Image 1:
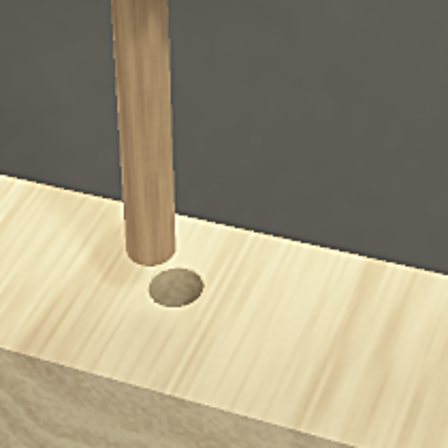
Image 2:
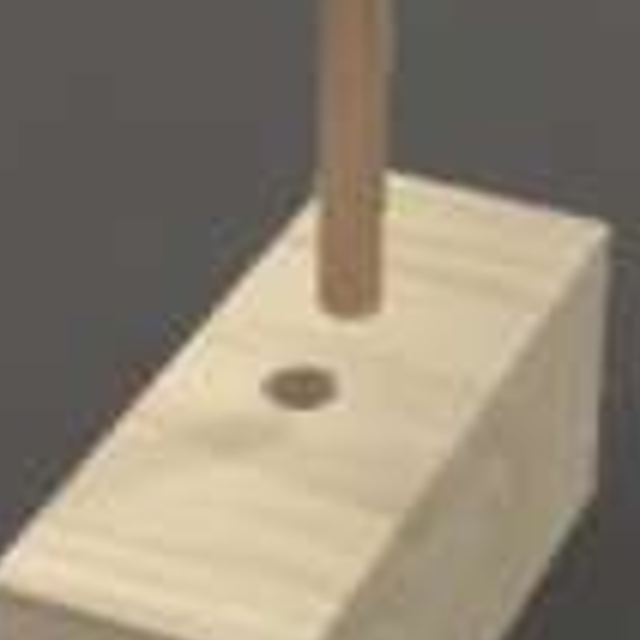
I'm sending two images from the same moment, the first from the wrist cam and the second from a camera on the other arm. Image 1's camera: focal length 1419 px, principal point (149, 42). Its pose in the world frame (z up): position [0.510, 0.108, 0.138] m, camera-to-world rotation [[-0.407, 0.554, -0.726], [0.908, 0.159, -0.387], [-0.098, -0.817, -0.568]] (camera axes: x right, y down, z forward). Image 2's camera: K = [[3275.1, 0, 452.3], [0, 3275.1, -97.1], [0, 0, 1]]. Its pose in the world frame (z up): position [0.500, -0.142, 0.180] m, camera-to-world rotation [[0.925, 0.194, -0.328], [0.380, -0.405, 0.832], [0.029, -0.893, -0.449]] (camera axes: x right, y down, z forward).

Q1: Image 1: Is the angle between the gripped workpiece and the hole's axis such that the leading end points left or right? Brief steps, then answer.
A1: Leading end at (151, 253)
20 mm back along its center line: (144, 99)
If it were straight, that would be at (130, 99)
The difference has a component of 13.4 px right
At about 10.47 px/mm, that's 13.4 / 10.47 = 1.3 mm
Its back end leans asin(1.3 / 20) = 4° that way, so its leading end points left
=> left
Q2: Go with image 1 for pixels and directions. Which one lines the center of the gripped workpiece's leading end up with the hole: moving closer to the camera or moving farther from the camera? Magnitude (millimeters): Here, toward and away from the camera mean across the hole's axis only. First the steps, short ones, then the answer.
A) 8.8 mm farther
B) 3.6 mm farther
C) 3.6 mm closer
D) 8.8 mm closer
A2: Image 1: leading end at (151, 253), hole at (175, 286)
Image 2: leading end at (349, 308), hole at (299, 386)
Let g be the gap along the axis, d the offset away from image 1's camera, and s the offset to the right in image 1
s ≈ -2.1 mm
In image 1 it looks 3.6 mm out along the axis: 0.71 g + 0.7 d + 0.01 s = 3.6
In image 2 it looks 3.8 mm across the axis (right is positive): -1.0 d - 0.08 s = 3.8
Solving: g = 8.7 mm, d = -3.6 mm
=> B
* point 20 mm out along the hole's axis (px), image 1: (158, 144)
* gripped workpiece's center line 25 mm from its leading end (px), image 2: (354, 18)
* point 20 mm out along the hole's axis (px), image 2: (302, 171)
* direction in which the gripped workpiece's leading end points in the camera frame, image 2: [-0.03, 0.92, 0.39]
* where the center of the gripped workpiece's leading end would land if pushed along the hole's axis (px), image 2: (348, 400)
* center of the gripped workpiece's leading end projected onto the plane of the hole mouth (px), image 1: (159, 312)
